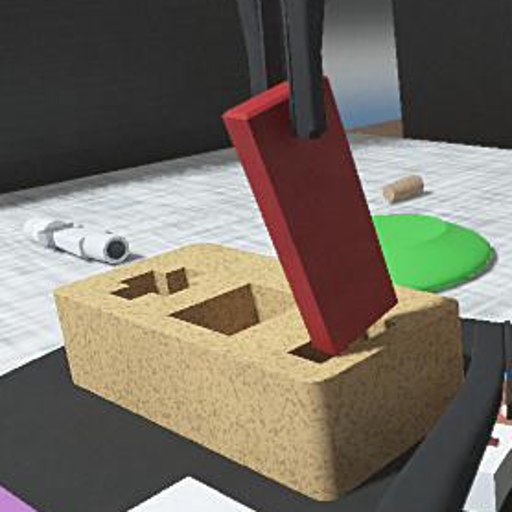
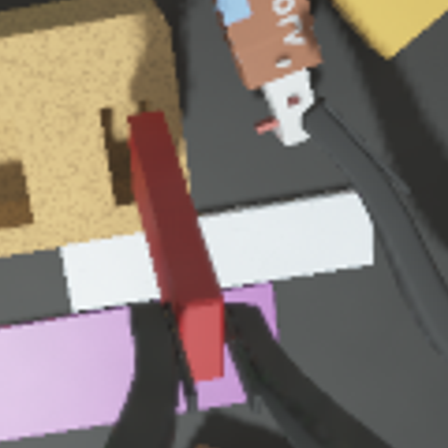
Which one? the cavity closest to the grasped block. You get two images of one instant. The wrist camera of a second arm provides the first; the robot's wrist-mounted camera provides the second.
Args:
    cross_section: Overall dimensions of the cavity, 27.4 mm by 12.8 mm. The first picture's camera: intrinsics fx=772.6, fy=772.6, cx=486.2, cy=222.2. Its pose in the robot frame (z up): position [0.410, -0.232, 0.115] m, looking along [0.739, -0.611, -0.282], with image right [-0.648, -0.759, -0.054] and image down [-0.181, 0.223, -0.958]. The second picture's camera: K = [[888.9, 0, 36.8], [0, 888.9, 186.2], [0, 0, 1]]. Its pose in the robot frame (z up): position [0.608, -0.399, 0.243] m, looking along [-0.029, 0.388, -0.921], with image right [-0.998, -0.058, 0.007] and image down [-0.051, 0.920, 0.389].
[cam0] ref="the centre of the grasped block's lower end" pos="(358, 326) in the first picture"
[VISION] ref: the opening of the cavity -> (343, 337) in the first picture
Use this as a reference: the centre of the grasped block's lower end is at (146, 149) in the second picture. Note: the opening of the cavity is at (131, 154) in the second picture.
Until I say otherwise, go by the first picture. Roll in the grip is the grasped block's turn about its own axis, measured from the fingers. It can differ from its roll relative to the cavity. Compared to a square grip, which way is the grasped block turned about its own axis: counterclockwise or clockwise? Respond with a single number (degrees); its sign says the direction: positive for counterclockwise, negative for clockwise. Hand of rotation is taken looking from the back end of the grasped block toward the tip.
7
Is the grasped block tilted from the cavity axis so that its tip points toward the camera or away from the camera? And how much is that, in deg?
Away, 11°
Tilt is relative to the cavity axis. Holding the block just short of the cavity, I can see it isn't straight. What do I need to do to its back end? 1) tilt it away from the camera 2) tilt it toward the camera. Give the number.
1
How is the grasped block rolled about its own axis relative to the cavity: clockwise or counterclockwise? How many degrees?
Clockwise, 3°
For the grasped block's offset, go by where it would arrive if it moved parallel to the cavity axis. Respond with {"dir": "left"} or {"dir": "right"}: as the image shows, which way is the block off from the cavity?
{"dir": "right"}
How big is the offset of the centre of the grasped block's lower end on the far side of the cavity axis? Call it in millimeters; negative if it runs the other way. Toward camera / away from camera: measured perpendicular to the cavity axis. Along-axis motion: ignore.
-1.4
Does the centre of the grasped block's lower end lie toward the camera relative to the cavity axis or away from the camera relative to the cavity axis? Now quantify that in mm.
Toward, 1.4 mm
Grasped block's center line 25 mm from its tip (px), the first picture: (329, 245)
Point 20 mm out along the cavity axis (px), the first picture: (335, 265)
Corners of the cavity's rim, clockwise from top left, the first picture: (285, 352), (363, 314), (397, 323), (320, 364)
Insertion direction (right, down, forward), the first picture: [0.05, 0.96, 0.28]
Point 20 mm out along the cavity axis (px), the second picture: (140, 185)
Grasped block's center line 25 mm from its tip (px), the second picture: (165, 213)
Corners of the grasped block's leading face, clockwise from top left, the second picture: (130, 115), (158, 111), (162, 180), (135, 184)
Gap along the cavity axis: 3.1 mm
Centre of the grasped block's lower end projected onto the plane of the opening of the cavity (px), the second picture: (145, 144)
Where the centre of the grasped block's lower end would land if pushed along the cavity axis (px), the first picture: (359, 337)
